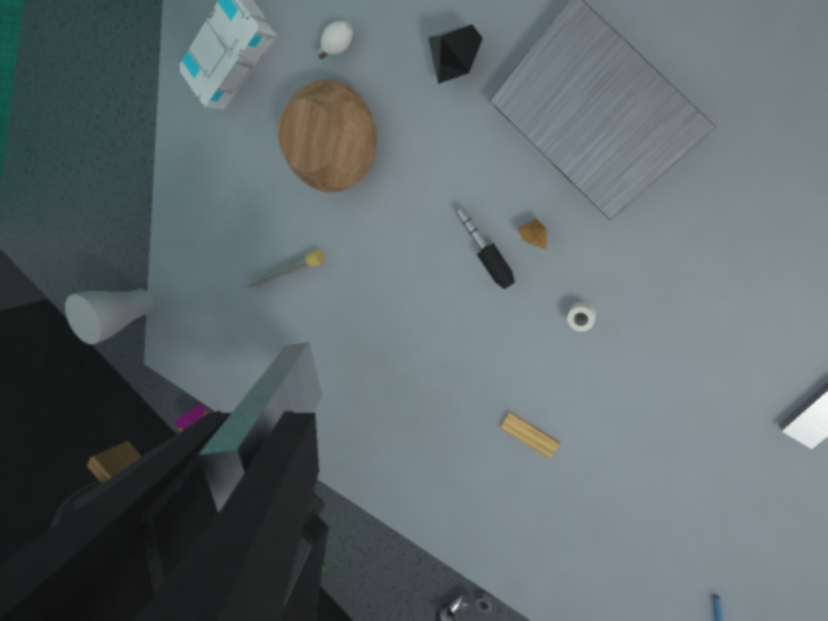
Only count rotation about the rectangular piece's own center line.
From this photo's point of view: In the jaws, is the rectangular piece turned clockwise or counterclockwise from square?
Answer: Counterclockwise

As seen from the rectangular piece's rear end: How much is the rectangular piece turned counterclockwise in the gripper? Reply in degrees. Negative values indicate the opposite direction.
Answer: +9

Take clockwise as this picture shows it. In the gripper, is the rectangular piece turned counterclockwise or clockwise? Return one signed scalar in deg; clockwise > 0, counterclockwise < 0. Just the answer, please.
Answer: -9

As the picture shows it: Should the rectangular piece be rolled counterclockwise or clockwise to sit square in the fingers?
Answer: Clockwise
